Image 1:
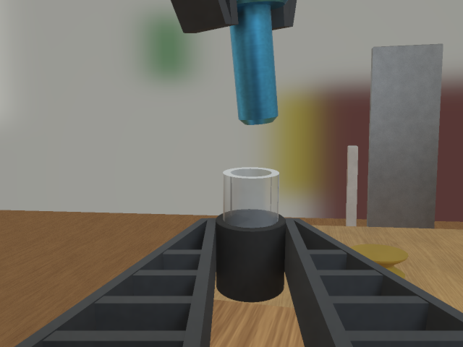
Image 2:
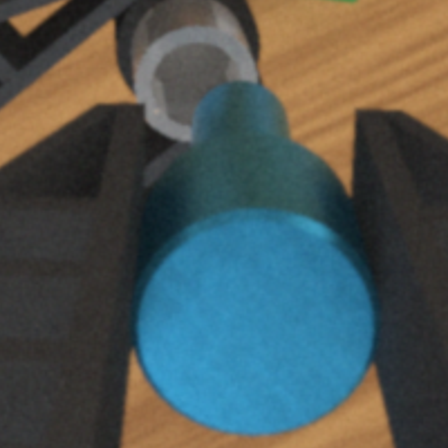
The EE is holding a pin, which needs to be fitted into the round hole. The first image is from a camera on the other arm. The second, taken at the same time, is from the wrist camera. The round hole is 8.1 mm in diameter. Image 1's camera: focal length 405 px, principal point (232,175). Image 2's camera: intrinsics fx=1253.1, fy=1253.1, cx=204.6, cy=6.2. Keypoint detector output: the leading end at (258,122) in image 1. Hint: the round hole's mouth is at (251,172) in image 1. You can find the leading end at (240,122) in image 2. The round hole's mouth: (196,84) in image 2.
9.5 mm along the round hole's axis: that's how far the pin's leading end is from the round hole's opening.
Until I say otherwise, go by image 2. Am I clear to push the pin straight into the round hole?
Not yet. Swing the pin's rear end 4° right and 4° away from the camera, pivoting on its leading end. Shift the pin 2.8 mm left. Then push it straight in.
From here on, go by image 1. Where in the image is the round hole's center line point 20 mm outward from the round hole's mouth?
(252,66)
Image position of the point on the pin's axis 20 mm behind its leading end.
(249,14)
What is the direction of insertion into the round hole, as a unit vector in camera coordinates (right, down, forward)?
[0.00, 0.98, 0.21]
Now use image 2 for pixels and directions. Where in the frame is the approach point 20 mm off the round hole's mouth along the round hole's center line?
(218,182)
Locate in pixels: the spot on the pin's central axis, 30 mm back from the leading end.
(253,294)
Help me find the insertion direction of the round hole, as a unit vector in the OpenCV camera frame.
[-0.09, -0.30, 0.95]
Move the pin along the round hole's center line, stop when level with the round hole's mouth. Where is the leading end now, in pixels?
(227,80)
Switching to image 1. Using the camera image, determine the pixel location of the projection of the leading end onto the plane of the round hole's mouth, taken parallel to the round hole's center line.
(258,170)
